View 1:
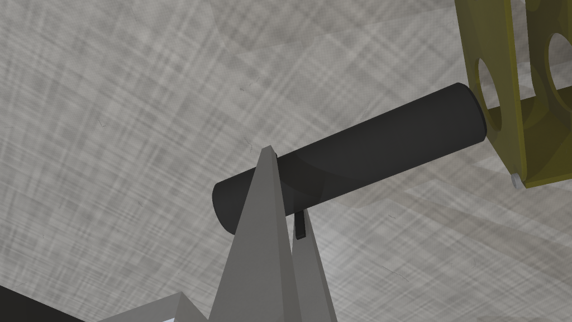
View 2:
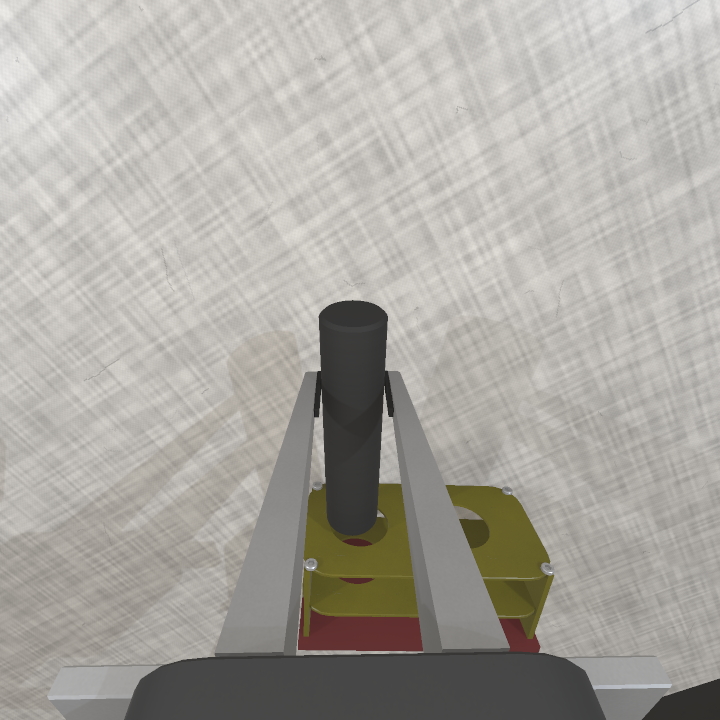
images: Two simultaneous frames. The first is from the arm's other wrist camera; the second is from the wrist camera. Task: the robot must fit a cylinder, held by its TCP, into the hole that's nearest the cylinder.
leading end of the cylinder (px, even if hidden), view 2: [352, 515]
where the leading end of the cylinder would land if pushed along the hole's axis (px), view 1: [489, 105]
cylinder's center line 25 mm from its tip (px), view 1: [420, 131]
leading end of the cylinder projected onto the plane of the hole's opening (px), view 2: [351, 524]
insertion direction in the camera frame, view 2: [-0.05, 0.92, 0.40]
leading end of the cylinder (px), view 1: [472, 110]
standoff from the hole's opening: 7.3 mm
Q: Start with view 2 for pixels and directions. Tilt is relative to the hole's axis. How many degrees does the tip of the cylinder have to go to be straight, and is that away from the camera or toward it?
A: 8°, toward the camera
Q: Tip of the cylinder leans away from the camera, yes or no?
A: Yes
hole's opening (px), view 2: [359, 522]
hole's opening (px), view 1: [487, 95]
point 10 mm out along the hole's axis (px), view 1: [464, 102]
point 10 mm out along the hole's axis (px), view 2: [360, 509]
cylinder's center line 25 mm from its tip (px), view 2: [352, 485]
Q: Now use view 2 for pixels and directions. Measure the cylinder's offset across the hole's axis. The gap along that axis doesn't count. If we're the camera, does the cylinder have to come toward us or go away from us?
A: away from us
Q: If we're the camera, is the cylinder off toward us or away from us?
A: toward us
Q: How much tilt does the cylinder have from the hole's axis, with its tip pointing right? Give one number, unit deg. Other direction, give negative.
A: +2
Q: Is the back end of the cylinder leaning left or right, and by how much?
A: Left, 2°
